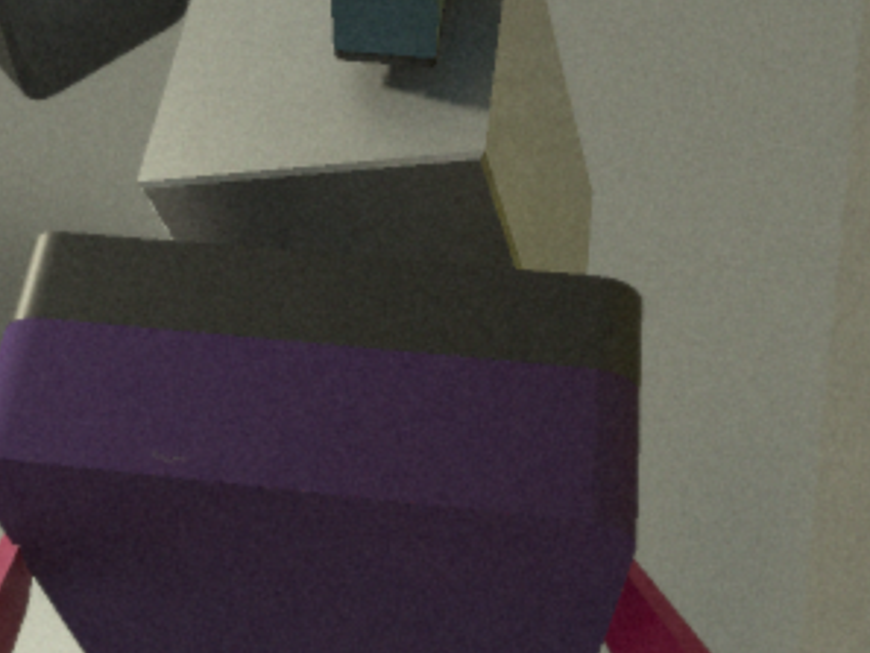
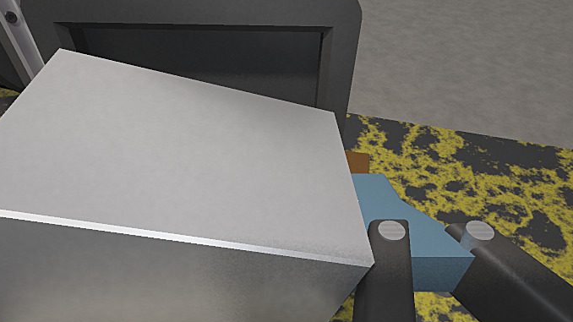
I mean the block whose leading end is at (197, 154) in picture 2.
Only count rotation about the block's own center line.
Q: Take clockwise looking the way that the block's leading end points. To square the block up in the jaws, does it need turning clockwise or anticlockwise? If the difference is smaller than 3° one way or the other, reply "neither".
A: Anticlockwise
